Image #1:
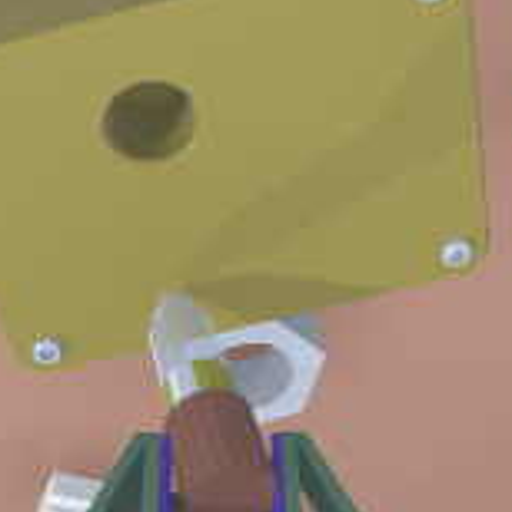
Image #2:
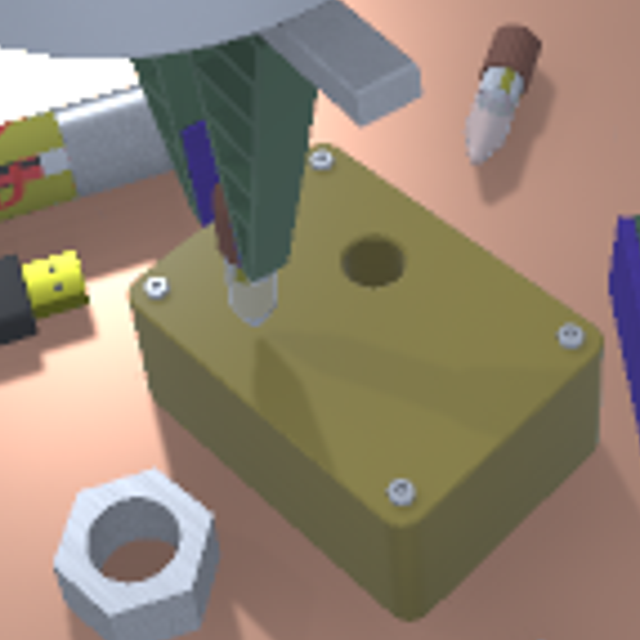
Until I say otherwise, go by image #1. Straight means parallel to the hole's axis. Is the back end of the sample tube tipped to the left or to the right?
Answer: right
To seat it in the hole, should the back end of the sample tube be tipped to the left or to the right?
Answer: left
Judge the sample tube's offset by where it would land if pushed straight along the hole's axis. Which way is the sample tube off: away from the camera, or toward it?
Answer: away
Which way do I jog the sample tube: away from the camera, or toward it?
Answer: toward
